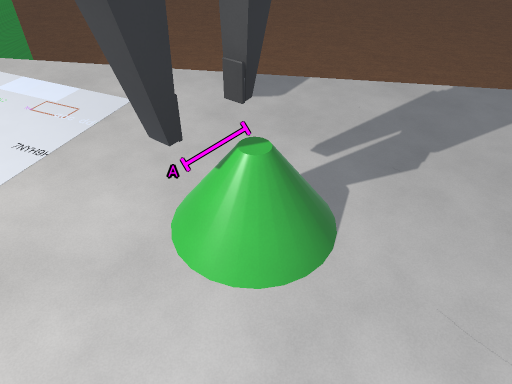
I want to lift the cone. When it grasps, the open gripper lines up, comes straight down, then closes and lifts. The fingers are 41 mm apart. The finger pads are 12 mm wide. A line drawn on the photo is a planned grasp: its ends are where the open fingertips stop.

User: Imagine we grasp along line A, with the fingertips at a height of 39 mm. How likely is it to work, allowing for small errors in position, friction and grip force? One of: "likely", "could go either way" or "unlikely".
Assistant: unlikely
